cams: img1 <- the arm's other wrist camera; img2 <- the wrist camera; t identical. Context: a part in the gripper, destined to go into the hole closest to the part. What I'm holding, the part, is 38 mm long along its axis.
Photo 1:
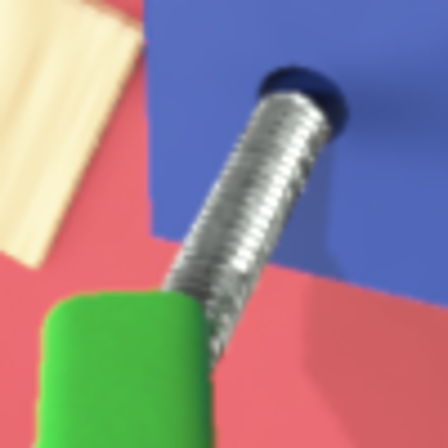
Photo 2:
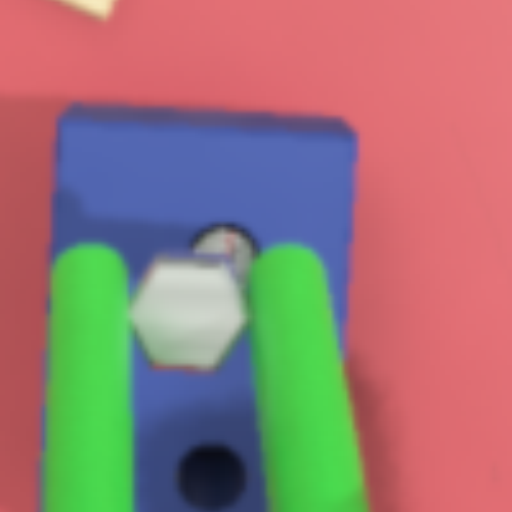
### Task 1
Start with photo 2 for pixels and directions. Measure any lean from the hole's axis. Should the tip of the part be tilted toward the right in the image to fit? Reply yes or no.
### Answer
no
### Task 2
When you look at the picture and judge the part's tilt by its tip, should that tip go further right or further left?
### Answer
The tip should go further left.
